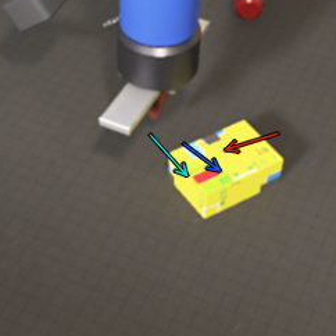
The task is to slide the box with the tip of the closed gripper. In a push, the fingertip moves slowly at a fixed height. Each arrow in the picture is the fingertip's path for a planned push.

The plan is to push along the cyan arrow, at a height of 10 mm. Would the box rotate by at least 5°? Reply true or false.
true
